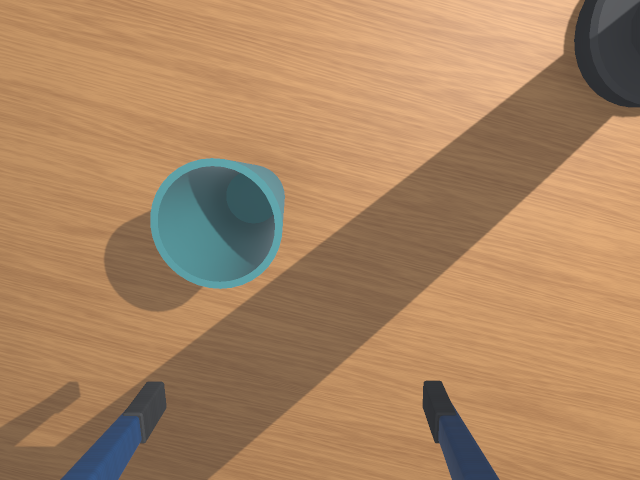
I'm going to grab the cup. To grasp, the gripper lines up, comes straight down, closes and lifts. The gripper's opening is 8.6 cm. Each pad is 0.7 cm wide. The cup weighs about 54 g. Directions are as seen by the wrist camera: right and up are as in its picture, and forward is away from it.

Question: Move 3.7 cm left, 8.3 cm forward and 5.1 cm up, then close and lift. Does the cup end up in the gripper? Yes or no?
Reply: Yes

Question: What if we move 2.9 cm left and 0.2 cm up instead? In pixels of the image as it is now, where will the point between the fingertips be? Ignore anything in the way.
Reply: [207, 387]

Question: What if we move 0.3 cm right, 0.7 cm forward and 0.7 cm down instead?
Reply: [302, 407]

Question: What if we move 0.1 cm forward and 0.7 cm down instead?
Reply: [293, 413]

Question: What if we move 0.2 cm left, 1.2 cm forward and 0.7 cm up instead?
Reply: [290, 362]

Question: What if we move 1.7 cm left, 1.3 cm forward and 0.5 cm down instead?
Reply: [248, 396]

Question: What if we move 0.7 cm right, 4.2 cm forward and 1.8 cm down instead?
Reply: [315, 403]

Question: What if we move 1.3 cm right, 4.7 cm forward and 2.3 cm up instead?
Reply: [329, 305]
